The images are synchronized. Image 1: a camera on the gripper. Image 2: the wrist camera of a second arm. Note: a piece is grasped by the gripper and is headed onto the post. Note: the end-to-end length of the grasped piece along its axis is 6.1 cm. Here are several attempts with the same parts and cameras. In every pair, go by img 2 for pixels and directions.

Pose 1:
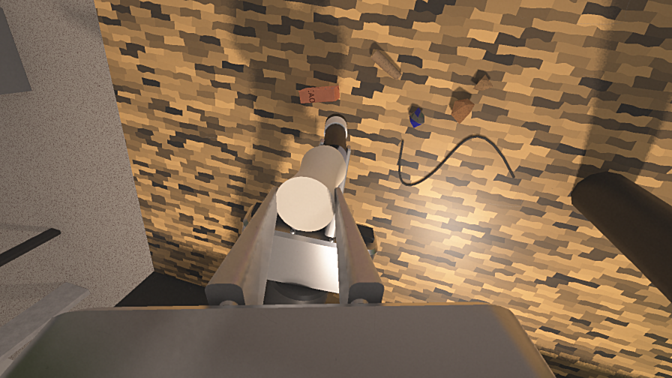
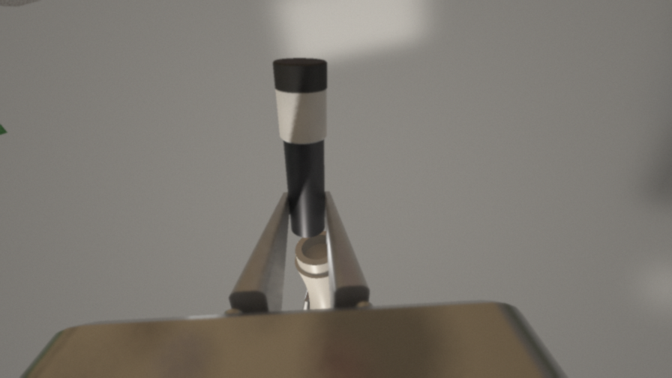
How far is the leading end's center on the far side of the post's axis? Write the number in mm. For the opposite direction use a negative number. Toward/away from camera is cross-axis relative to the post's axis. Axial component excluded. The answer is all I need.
-1.4
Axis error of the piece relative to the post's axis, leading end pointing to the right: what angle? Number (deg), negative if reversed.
-7.6
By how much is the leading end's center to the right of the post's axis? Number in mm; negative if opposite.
5.3
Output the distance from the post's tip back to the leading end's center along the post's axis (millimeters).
13.7

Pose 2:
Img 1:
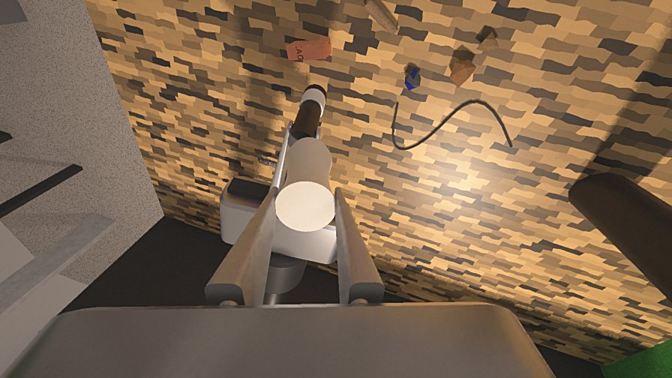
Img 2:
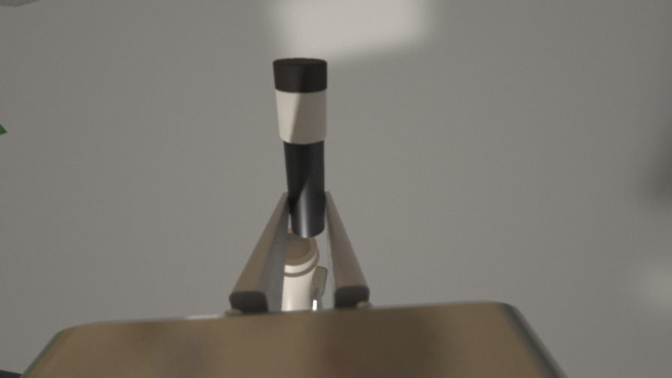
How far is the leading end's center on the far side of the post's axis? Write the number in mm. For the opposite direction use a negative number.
1.3
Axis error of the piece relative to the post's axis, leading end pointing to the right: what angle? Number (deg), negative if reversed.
3.8
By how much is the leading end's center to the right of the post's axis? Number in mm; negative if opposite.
-8.5
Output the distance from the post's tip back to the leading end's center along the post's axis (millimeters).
13.9
